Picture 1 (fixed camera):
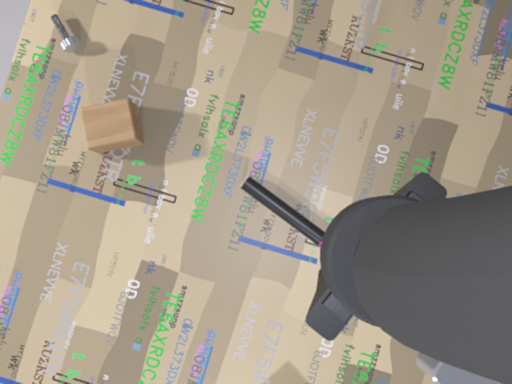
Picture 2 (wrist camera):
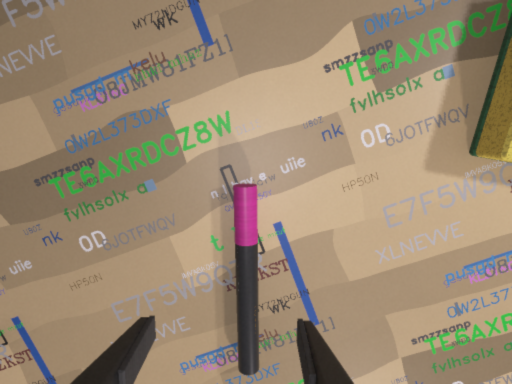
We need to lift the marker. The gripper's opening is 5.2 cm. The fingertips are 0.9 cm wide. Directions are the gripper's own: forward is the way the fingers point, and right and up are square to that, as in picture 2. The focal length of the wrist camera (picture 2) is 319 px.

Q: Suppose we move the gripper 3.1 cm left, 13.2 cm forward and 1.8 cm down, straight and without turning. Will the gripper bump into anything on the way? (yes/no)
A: yes

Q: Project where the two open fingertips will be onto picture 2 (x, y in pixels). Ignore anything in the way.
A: [169, 244] and [235, 245]
